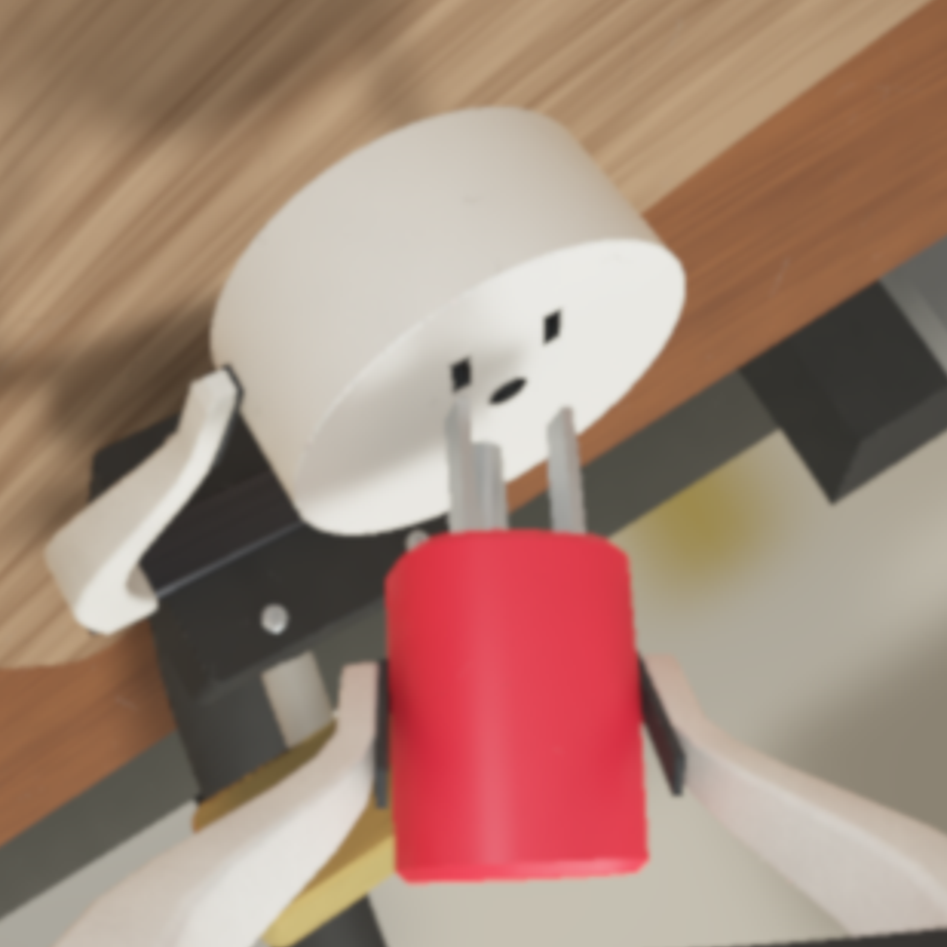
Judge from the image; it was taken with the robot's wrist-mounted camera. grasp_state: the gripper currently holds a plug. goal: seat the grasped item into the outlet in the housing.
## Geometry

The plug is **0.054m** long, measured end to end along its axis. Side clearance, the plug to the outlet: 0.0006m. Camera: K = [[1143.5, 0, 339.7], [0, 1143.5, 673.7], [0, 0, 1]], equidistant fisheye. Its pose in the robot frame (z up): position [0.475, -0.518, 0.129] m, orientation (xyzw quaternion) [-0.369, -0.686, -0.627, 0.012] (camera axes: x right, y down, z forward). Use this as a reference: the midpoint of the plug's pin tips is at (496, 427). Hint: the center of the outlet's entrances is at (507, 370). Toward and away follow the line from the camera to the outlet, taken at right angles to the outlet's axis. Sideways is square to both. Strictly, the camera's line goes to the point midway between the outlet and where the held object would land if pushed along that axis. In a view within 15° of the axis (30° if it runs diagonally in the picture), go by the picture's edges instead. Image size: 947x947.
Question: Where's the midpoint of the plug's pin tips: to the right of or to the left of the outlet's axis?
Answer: left
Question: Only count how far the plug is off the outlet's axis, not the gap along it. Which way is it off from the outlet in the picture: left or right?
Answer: Left
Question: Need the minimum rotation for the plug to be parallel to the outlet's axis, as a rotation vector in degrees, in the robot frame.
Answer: [-11, -25, -1]
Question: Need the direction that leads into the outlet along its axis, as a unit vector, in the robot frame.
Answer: [0.02, 0.04, -1.00]
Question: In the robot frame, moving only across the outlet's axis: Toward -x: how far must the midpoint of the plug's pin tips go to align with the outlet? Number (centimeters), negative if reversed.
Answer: +0.53
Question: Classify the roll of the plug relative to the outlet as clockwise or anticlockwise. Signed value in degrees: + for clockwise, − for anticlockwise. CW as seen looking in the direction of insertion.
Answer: +17
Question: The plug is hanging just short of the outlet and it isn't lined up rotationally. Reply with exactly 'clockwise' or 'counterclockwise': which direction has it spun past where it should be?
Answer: clockwise
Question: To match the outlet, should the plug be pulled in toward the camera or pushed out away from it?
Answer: Pulled in
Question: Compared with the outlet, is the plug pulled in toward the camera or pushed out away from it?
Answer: Pushed out
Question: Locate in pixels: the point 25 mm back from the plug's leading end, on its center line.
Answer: (509, 625)
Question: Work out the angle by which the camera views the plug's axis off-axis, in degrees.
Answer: 66
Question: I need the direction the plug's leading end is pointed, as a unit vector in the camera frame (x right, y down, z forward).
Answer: [-0.02, -0.98, 0.20]
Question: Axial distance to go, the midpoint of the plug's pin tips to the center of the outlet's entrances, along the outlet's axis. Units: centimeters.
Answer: 0.49 cm
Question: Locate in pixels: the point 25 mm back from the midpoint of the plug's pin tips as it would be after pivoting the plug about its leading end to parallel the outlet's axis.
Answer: (605, 595)
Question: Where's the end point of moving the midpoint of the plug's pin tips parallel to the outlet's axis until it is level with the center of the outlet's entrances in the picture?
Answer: (476, 397)
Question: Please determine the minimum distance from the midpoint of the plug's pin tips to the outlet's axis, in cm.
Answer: 0.53
